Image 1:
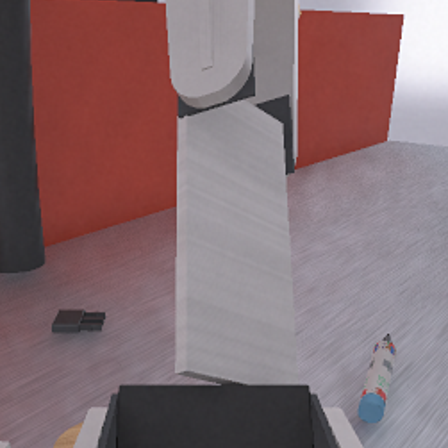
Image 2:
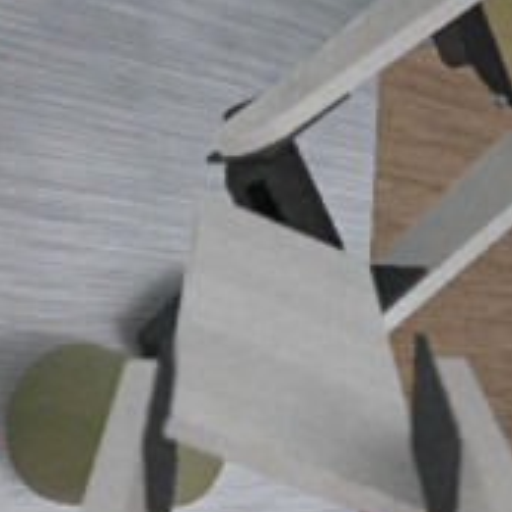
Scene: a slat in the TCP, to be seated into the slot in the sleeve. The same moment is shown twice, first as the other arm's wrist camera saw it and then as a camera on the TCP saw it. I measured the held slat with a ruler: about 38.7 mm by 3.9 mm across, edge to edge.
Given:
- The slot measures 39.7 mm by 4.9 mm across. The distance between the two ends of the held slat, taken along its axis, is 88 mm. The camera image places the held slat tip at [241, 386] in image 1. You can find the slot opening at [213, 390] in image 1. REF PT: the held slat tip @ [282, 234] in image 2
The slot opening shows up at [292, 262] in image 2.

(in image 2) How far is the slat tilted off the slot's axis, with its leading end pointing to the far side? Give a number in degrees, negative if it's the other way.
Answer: 0

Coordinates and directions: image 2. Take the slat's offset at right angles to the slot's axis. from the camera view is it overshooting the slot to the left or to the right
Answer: to the left

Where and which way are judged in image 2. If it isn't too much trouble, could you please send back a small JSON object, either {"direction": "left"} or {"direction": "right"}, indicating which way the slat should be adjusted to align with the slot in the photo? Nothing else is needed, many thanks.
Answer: {"direction": "right"}

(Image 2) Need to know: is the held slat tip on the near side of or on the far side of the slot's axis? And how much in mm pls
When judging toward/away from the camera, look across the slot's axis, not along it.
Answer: Near side, 6.8 mm

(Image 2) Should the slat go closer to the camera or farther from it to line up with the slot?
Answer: Farther

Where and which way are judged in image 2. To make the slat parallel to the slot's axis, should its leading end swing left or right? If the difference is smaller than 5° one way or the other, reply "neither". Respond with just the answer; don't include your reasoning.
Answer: neither

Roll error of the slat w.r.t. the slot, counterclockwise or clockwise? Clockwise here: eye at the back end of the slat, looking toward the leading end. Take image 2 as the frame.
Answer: Counterclockwise

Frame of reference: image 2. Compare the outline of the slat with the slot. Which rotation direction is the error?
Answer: Counterclockwise

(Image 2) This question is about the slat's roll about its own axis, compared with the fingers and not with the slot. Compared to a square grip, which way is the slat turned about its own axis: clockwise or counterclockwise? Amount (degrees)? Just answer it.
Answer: Clockwise, 25°
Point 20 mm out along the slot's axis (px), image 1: [212, 315]
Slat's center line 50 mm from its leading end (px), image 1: [236, 209]
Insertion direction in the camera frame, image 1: [0.00, 0.94, -0.34]
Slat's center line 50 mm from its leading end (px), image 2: [290, 344]
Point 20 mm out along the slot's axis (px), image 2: [295, 301]
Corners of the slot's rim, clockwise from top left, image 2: [242, 188], [264, 179], [339, 332], [318, 340]
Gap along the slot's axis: 0.7 mm
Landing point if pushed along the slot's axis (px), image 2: [282, 233]
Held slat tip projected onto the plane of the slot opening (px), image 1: [241, 389]
